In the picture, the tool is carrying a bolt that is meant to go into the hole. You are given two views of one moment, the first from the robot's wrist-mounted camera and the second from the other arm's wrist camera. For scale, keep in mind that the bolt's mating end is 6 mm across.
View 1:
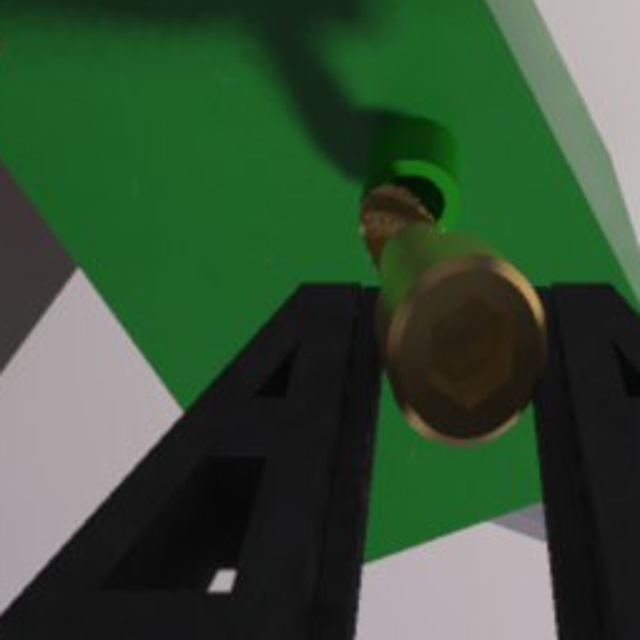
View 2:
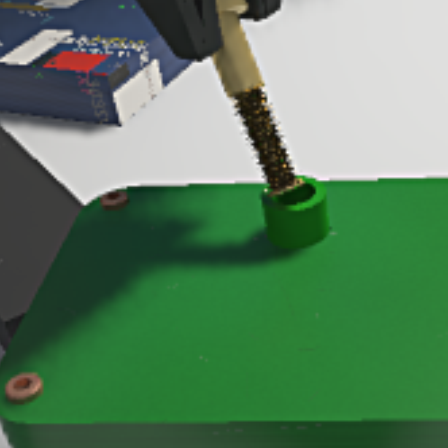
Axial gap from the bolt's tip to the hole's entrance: 1.6 mm
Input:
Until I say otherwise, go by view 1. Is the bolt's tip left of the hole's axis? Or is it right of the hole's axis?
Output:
Left
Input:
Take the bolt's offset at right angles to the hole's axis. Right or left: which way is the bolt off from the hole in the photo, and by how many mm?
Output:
Left, 2.0 mm
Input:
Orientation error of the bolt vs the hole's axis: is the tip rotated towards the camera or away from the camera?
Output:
Away
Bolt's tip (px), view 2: (286, 190)
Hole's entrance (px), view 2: (293, 192)
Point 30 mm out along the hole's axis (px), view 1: (378, 582)
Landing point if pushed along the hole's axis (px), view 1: (390, 205)
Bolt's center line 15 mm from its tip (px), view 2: (246, 92)
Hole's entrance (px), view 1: (410, 203)
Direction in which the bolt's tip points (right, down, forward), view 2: [0.36, 0.91, 0.21]
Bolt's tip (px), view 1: (388, 217)
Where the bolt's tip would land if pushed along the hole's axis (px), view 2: (287, 199)
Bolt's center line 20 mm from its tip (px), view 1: (429, 283)
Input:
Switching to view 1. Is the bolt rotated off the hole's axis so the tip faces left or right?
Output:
Left
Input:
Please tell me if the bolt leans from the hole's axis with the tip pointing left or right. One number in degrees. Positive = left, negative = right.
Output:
+10
